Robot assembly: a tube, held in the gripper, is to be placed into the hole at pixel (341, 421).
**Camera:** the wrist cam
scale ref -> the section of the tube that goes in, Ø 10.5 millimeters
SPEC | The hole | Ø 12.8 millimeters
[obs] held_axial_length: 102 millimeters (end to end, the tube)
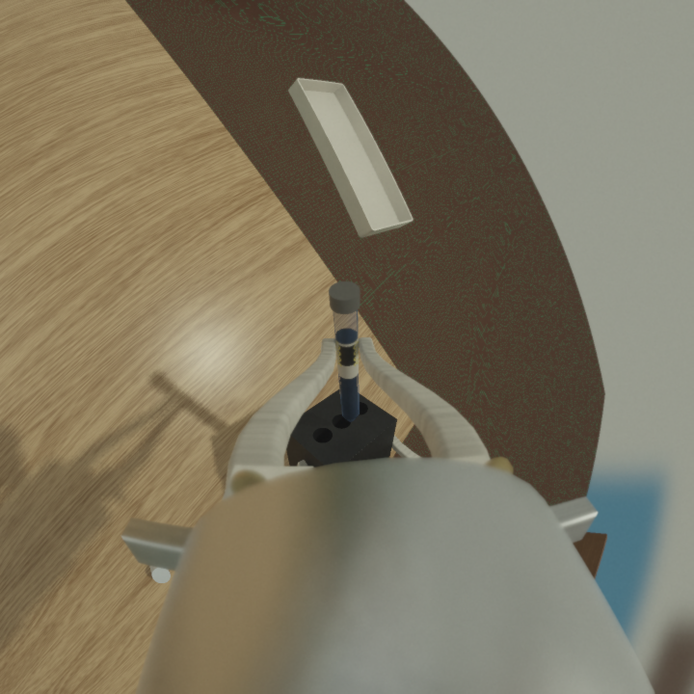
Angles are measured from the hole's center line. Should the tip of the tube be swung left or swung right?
It should be swung left.
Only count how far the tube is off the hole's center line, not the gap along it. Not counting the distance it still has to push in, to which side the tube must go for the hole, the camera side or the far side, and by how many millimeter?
To the far side, 8.9 mm.
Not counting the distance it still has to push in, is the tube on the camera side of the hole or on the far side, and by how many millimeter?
On the camera side, 8.9 mm.
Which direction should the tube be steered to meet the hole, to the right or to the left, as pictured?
It should be steered to the left.
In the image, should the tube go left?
Yes
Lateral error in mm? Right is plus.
6.0 mm
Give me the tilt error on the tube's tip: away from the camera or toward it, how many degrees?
Away from the camera, 10.4°
